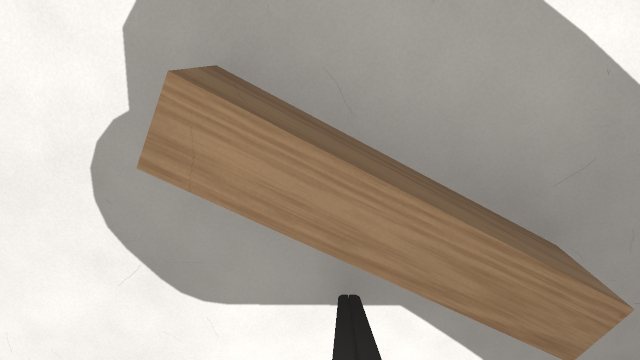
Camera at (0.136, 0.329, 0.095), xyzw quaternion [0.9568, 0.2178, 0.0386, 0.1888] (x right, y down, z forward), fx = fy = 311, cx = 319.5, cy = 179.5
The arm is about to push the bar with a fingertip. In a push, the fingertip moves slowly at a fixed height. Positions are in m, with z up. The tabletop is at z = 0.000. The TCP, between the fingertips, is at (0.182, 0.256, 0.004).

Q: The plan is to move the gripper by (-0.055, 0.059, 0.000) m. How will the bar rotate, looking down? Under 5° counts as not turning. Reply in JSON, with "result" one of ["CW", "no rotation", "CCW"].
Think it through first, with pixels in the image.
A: The push goes from (348, 301) to (273, 86).
In the image, it goes mostly up.
The center of mass is at (395, 215). Projected to the push's height, it's at (388, 199).
The push's line passes left of the center of mass.
Pushing up, left of the center of mass, turns it clockwise.
Answer: {"result": "CW"}
